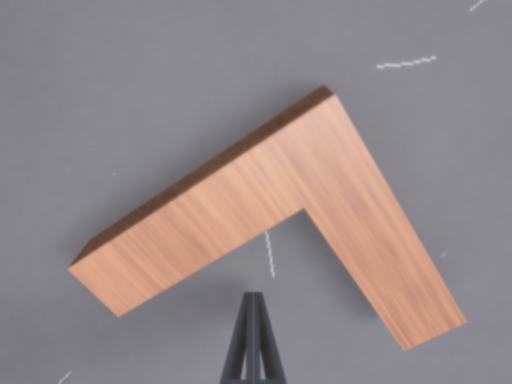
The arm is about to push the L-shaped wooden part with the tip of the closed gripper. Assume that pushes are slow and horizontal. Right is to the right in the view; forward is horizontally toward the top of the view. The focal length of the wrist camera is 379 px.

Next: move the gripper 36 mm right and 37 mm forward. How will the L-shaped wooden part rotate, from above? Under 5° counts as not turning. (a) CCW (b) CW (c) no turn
a
